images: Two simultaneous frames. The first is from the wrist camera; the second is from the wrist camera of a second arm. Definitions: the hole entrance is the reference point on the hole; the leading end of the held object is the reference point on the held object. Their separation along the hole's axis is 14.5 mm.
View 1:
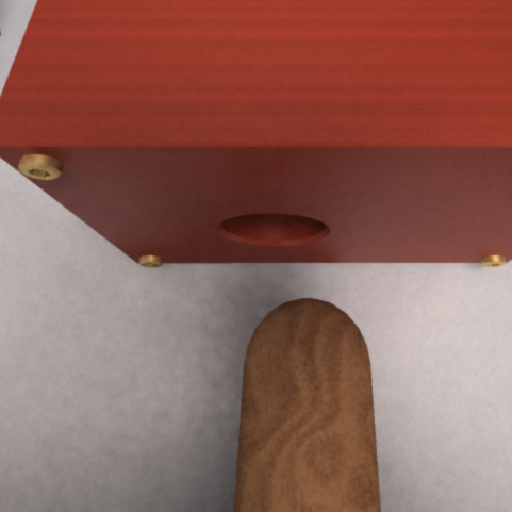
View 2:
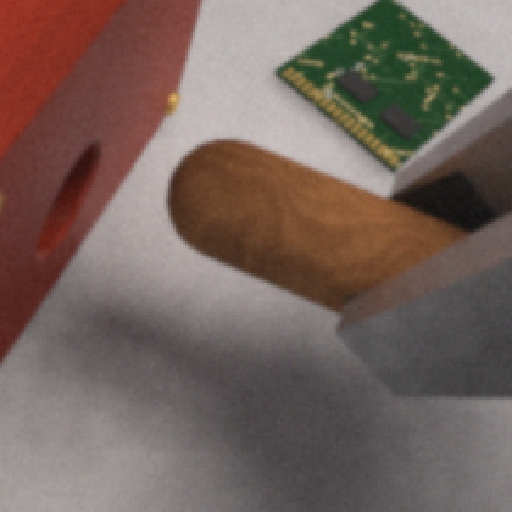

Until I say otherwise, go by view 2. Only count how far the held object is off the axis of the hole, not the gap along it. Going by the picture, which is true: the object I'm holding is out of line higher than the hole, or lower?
higher
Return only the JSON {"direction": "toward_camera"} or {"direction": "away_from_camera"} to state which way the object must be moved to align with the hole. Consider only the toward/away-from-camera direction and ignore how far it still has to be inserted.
{"direction": "away_from_camera"}
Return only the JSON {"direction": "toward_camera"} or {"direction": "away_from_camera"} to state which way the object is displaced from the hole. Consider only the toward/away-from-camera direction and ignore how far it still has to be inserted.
{"direction": "toward_camera"}
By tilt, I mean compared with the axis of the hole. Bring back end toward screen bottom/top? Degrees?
Toward screen bottom, 4°
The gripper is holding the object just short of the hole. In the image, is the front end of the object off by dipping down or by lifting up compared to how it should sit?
down
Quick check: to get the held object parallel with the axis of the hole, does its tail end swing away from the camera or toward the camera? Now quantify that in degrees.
Away, 5°
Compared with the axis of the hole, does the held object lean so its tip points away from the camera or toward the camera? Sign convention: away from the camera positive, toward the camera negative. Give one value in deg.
5
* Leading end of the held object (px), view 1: (307, 301)
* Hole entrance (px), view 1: (273, 231)
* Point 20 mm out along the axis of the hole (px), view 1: (269, 342)
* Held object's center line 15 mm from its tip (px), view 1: (307, 406)
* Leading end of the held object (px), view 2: (172, 177)
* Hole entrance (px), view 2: (70, 200)
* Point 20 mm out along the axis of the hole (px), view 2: (174, 253)
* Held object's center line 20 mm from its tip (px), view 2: (285, 223)
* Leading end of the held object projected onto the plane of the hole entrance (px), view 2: (95, 139)
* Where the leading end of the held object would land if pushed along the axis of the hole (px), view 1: (307, 216)
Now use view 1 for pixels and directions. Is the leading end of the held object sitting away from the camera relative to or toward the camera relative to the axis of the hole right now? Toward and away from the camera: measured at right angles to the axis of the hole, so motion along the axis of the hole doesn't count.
Toward
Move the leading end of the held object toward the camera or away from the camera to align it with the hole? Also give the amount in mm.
Away, 9.8 mm
